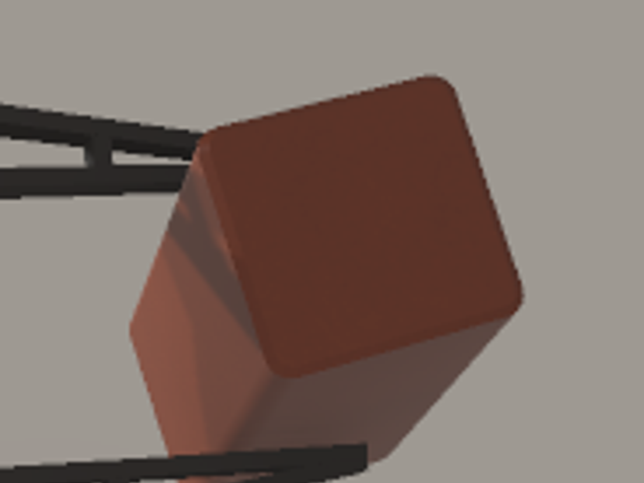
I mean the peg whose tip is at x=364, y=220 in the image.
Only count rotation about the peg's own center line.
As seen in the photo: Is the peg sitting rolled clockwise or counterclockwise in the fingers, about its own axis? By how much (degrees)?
13° counterclockwise
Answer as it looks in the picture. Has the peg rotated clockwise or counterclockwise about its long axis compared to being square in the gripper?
Counterclockwise
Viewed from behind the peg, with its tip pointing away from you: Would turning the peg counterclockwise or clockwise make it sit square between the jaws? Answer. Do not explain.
Counterclockwise
